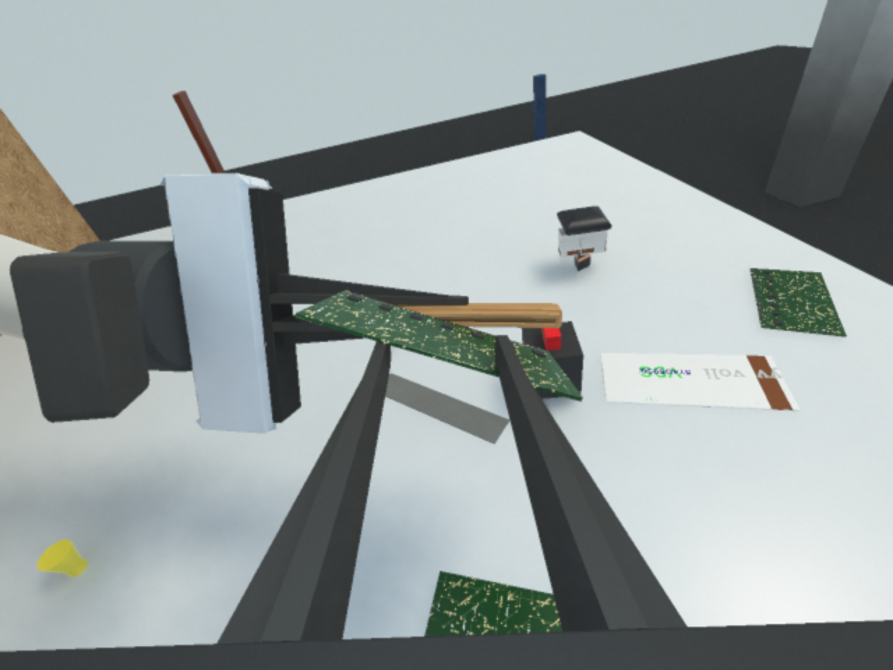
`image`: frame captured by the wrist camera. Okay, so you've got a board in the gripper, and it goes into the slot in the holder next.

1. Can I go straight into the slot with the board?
Not yet. Tilt the board's rear end 8° left, pivoting on its leading end. Twist it 18° counterclockwise, as seen from its rear end. Then slide it straight in.
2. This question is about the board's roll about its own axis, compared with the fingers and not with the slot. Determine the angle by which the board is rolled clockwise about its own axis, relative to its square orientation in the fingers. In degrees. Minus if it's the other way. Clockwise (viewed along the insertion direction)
18
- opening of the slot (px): (449, 320)
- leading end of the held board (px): (446, 322)
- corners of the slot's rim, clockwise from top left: (355, 316), (549, 319), (549, 323), (355, 320)
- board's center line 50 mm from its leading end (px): (441, 350)
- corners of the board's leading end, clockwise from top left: (350, 292), (542, 349), (541, 352), (349, 295)
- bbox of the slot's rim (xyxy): [355, 316, 549, 323]
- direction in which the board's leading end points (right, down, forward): [0.04, -0.23, 0.97]
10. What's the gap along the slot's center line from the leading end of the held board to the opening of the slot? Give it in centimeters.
Hard to tell when looking along the axis: probably 0.00 to 2.20 cm. A side view would help.
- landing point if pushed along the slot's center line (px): (449, 319)
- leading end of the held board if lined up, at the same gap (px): (446, 322)
